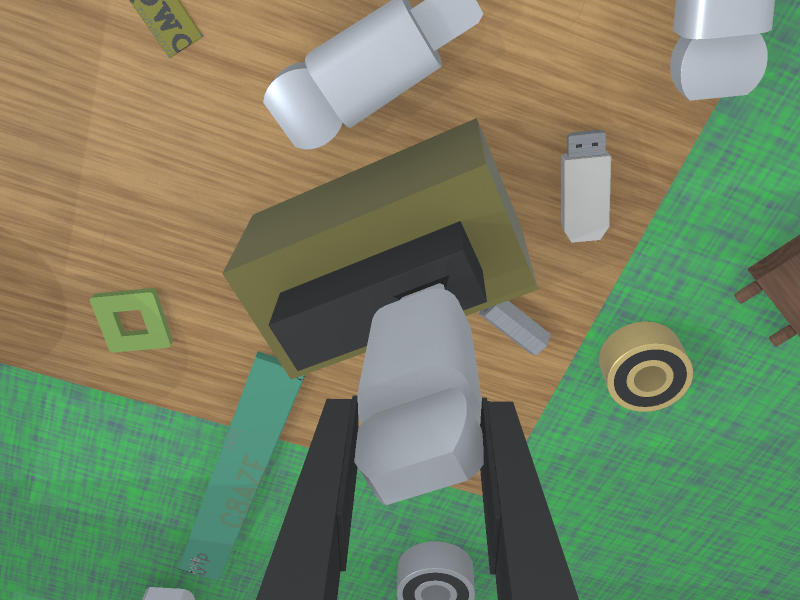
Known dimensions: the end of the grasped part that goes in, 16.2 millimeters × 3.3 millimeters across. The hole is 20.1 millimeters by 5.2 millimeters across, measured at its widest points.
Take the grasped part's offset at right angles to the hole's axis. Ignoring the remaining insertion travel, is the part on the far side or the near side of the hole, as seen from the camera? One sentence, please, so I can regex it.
It is on the near side.
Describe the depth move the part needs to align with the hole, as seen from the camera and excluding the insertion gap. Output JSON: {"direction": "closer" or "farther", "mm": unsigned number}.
{"direction": "farther", "mm": 2}
